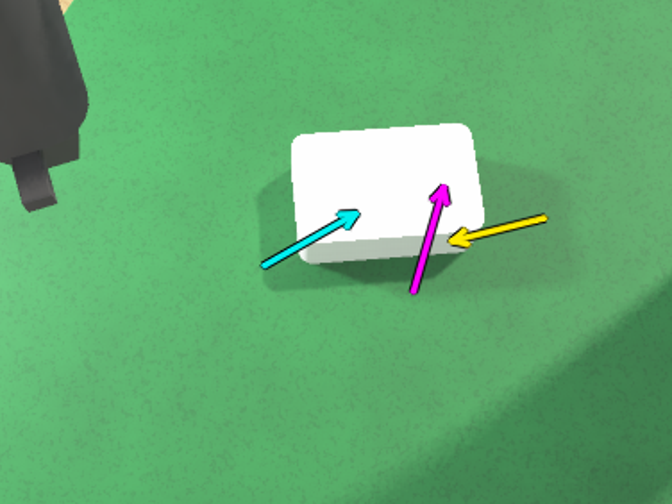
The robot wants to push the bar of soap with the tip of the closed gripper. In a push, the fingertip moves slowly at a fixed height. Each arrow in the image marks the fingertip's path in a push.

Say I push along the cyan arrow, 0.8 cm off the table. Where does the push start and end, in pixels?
From [264, 265] to [355, 213]

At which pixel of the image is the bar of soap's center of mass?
[383, 194]

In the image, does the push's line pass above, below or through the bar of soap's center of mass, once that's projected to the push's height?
Through it

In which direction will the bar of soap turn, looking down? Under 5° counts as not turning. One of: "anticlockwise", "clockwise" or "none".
none
